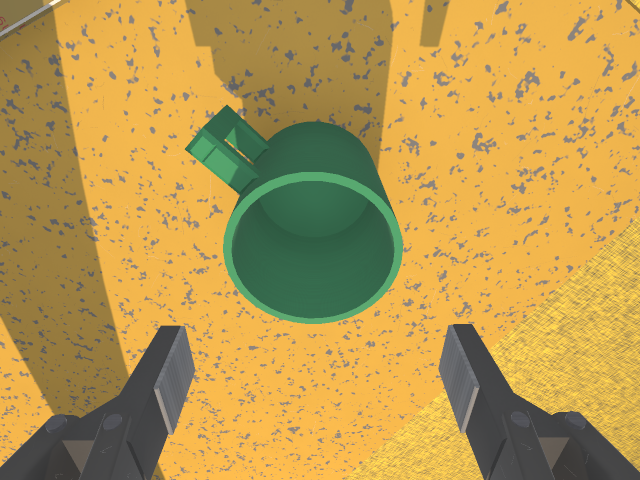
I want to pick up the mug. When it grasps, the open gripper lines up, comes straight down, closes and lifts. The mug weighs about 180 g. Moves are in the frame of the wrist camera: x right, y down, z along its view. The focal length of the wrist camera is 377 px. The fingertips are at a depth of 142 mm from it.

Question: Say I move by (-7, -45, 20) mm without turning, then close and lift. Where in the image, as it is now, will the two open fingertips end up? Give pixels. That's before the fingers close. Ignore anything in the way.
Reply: (190, 231) and (411, 230)

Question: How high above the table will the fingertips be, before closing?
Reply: 68 mm

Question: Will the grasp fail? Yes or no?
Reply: No

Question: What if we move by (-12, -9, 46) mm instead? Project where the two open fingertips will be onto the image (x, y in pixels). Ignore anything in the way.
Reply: (198, 304) and (388, 303)

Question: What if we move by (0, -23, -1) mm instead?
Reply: (190, 287) and (443, 286)

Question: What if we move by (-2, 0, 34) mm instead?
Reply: (212, 327) and (415, 326)

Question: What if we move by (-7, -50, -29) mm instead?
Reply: (134, 209) and (449, 209)

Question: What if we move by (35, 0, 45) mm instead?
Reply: (292, 322) and (483, 321)

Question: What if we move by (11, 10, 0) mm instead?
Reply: (219, 375) and (471, 374)
